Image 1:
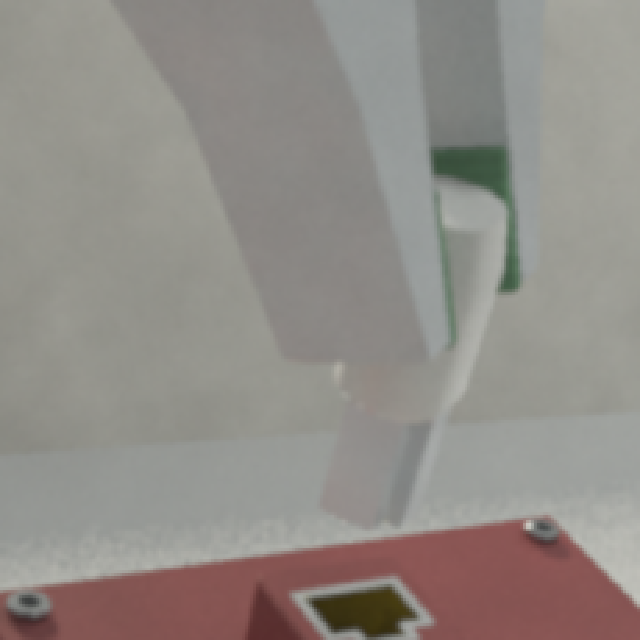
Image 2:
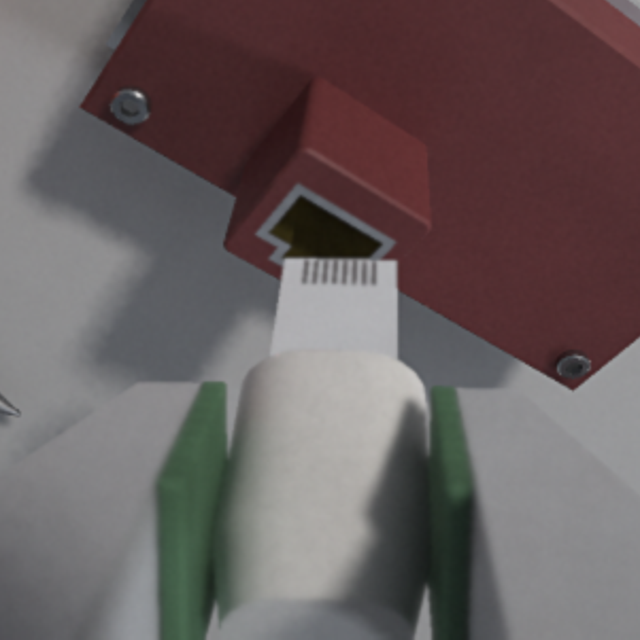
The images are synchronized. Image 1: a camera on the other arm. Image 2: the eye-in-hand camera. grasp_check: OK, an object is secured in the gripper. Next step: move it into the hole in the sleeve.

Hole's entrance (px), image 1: (363, 608)
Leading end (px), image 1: (366, 501)
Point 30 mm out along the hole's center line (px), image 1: (421, 380)
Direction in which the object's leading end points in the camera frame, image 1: [-0.28, 0.78, 0.56]
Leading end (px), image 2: (341, 281)
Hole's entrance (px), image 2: (326, 238)
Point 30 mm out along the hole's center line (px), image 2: (302, 443)
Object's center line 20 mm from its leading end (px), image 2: (330, 440)
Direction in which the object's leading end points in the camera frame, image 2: [0.01, -0.54, 0.84]
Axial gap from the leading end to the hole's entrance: 12.0 mm
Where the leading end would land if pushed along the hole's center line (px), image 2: (346, 214)
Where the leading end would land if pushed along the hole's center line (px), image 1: (345, 586)
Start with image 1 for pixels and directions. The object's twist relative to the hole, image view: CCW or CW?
CCW
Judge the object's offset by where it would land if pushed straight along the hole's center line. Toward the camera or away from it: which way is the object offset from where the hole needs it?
Away
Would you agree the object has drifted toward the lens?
No
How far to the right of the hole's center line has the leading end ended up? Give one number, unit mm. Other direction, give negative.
-2.6
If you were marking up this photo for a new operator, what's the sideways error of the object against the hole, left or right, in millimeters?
Left, 2.6 mm
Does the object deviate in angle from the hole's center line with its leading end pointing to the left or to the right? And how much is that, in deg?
2.0° left
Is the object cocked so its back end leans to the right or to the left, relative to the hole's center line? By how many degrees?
2.0° right
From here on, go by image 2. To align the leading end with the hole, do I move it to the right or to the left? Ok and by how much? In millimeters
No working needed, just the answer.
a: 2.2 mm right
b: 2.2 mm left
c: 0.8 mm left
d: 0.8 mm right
b
